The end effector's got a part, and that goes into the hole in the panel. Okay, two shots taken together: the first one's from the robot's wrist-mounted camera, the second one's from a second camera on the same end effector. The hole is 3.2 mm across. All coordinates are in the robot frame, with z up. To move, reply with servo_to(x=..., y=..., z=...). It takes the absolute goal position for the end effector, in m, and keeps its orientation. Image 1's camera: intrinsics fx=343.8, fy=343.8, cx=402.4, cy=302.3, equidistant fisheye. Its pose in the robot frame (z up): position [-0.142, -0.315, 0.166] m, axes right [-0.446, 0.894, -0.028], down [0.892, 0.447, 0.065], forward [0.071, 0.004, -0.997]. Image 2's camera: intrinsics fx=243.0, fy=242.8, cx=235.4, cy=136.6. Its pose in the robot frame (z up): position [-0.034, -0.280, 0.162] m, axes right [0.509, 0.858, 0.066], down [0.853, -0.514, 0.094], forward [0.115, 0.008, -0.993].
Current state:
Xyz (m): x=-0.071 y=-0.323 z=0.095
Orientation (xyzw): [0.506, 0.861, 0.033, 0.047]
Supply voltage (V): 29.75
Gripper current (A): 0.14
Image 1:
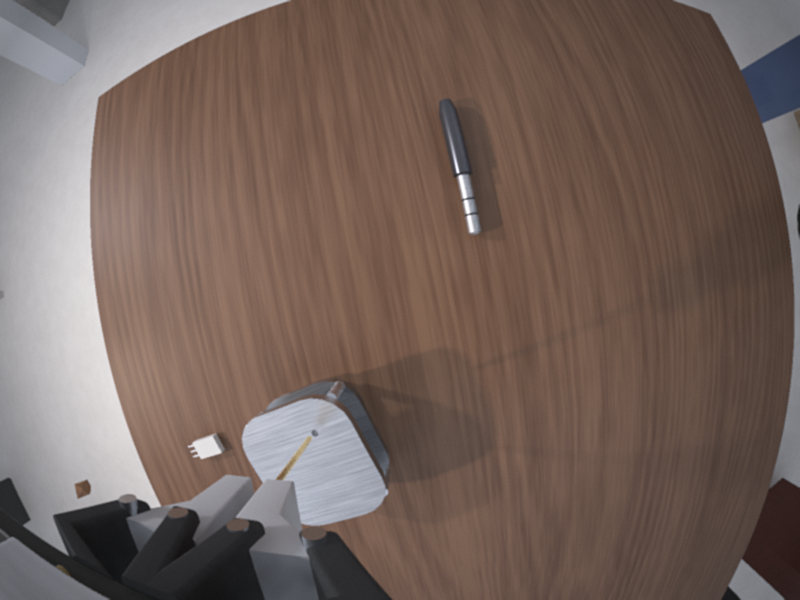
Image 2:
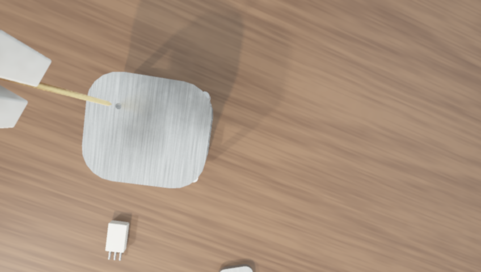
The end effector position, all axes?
x=-0.071 y=-0.323 z=0.095
